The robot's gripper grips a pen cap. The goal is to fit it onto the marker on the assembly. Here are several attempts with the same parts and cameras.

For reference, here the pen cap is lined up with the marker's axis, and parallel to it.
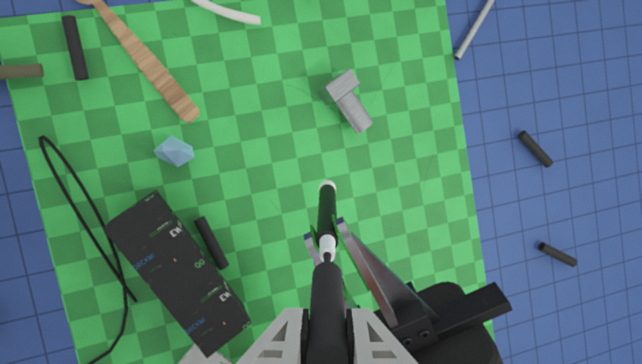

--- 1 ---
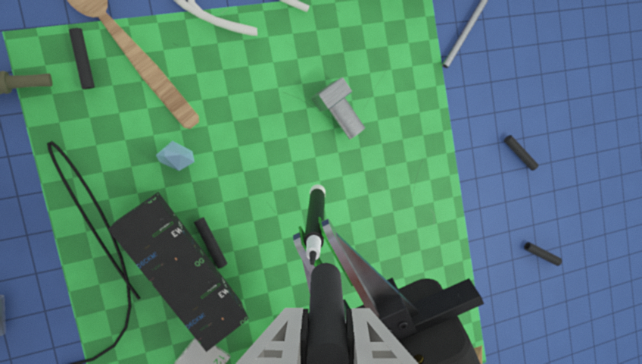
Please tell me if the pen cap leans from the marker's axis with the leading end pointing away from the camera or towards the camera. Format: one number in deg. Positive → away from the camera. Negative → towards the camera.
1
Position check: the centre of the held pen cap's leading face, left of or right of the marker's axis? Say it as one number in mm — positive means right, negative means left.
5
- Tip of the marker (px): (312, 262)
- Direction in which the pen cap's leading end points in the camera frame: [0.00, -0.23, 0.97]
